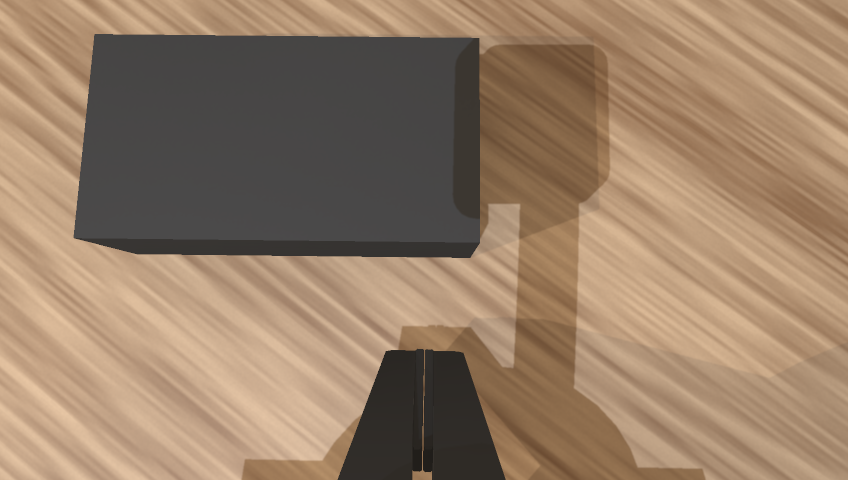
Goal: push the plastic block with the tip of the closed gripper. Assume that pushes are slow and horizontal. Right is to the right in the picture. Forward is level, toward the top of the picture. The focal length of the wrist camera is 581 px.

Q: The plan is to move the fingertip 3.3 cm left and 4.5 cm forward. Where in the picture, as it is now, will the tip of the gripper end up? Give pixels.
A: (285, 167)

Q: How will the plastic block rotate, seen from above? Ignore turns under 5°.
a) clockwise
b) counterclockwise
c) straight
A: c

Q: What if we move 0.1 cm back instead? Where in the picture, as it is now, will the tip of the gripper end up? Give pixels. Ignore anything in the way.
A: (424, 366)

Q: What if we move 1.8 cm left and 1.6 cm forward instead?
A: (344, 289)

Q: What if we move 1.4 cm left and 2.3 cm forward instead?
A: (362, 258)
